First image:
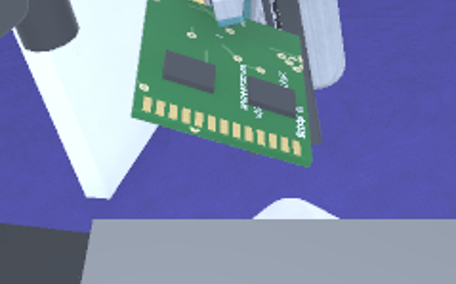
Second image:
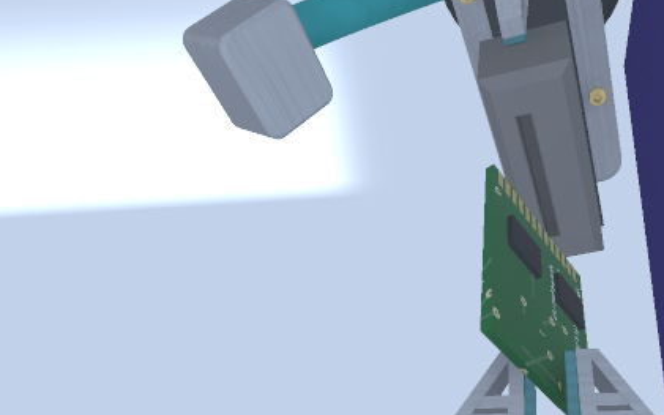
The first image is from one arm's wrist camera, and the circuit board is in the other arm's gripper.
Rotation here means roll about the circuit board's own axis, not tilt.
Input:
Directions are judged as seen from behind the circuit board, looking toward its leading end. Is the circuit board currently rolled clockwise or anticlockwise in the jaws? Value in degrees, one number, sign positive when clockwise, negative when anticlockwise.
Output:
-32
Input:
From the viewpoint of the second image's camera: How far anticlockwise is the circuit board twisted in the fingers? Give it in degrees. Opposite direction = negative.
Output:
32
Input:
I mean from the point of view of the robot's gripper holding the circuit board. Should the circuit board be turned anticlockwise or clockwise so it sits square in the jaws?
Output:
Clockwise
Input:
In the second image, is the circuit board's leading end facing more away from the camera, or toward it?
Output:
Away
